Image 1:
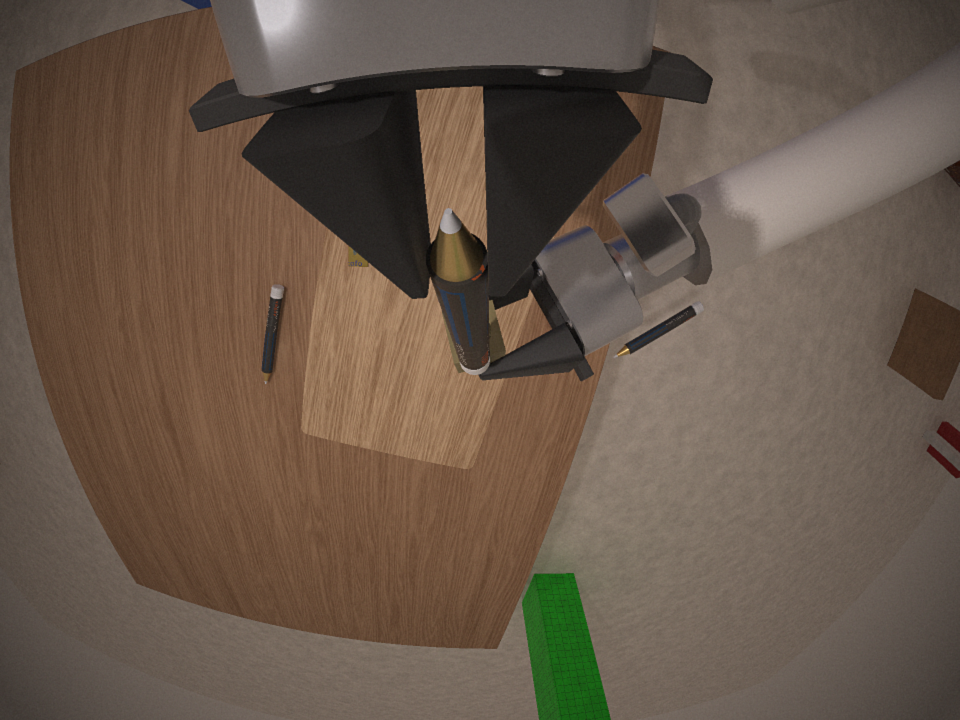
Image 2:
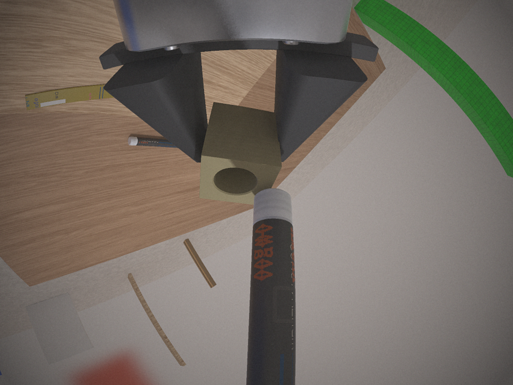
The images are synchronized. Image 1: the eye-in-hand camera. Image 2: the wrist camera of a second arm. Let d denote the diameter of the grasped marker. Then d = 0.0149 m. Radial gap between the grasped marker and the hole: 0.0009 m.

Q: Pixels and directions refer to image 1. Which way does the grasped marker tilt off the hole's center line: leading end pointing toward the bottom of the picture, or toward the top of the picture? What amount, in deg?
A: down, 2°

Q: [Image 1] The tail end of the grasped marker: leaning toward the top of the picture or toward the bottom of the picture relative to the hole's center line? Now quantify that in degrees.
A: up, 2°

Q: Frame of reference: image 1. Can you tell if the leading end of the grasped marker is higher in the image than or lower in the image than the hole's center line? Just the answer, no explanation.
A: lower
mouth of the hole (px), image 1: (474, 329)
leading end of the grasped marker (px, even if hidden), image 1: (474, 360)
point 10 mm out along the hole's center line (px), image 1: (474, 324)
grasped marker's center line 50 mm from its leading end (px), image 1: (469, 332)
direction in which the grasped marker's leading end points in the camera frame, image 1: [0.03, 0.21, 0.98]
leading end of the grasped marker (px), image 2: (272, 197)
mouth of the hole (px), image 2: (235, 182)
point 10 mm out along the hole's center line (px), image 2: (233, 205)
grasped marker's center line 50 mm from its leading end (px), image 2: (272, 330)
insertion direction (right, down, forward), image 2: [0.00, -0.83, 0.56]
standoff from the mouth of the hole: 2.0 mm
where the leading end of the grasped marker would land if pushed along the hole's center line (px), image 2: (272, 193)
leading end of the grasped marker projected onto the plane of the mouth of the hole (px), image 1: (475, 361)

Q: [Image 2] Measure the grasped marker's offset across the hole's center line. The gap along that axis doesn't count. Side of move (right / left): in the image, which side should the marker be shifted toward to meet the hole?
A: Left

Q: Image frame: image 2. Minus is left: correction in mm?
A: -14.5 mm
